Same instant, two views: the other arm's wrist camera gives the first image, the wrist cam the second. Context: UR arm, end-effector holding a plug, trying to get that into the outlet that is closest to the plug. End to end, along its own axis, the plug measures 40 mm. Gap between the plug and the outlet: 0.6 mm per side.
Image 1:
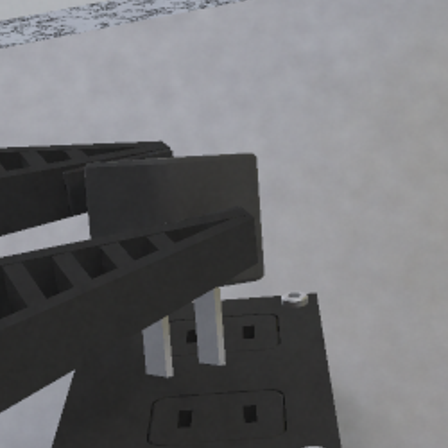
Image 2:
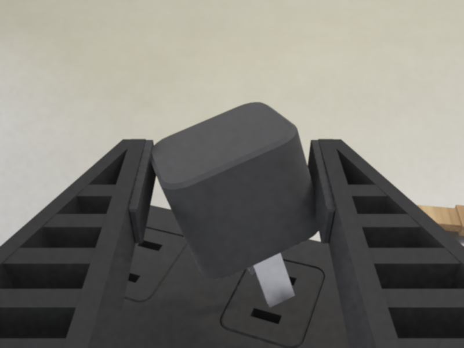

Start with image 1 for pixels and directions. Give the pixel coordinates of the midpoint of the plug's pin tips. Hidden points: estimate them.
[186, 370]
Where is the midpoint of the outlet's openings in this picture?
[217, 416]
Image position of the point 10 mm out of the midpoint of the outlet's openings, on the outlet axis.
[212, 369]
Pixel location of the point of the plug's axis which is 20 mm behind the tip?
[178, 266]
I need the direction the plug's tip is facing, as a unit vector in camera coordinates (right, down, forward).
[0.06, 0.98, 0.19]
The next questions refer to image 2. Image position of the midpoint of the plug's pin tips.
[271, 283]
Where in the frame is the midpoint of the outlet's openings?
[274, 296]
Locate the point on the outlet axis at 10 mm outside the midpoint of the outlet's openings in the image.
[272, 269]
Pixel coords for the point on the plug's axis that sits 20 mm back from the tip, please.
[246, 217]
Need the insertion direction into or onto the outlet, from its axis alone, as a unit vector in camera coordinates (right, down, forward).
[0.09, 0.81, 0.59]
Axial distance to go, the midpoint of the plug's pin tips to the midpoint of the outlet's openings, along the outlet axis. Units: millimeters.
10.8 mm
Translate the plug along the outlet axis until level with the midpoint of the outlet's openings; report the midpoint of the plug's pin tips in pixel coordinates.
[273, 312]
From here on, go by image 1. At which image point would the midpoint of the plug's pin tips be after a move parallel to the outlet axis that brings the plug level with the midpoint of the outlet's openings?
[192, 421]
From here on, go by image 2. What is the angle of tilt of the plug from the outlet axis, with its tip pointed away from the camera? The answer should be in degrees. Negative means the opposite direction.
-6
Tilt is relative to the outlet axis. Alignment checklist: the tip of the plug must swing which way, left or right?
left
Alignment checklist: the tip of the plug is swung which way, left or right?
right
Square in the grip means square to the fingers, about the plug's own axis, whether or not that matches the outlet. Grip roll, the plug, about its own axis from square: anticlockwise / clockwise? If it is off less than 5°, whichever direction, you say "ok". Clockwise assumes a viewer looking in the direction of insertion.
anticlockwise
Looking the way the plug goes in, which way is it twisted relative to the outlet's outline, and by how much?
Counterclockwise, 42°
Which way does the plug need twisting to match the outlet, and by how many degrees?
Clockwise, 42°
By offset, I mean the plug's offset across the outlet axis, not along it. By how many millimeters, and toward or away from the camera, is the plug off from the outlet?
5.1 mm toward the camera.
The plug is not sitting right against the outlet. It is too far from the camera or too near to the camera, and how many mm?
Too near to the camera, by 5.1 mm.
